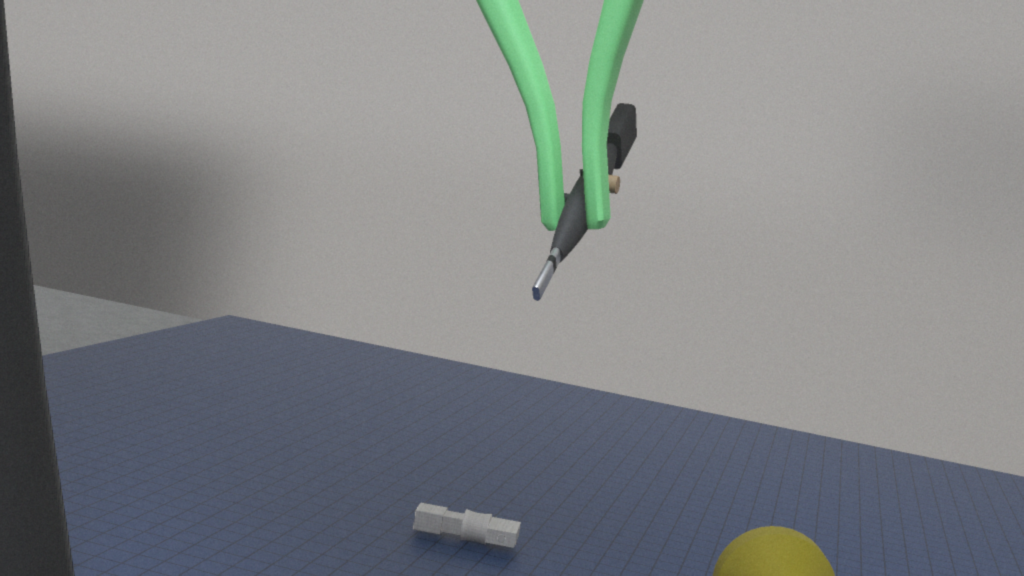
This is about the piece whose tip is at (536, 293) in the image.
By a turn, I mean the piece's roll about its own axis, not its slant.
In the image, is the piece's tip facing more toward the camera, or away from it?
toward
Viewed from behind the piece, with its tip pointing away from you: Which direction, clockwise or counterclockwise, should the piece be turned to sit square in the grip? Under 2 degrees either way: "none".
clockwise
